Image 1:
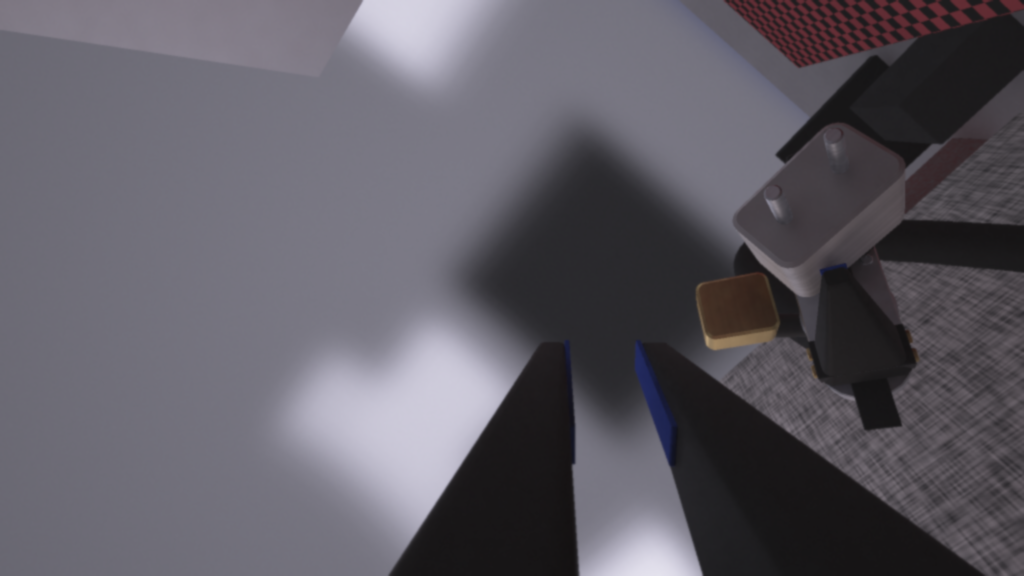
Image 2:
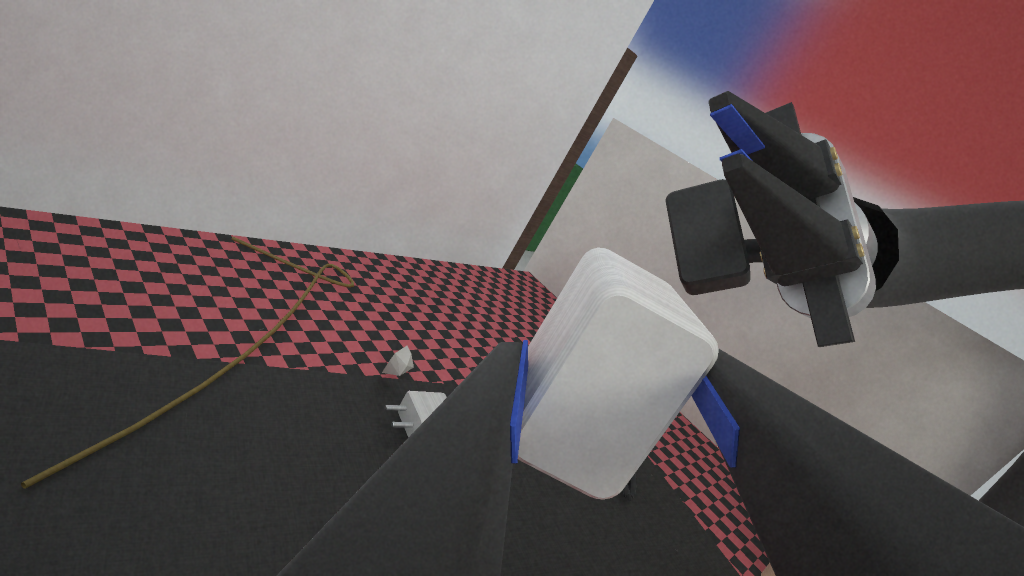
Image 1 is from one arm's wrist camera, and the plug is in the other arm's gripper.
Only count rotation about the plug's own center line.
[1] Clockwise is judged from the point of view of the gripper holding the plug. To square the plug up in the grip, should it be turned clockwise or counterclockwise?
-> Counterclockwise

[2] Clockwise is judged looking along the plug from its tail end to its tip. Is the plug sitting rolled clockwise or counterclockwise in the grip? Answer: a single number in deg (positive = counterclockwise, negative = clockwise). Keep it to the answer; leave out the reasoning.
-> -30
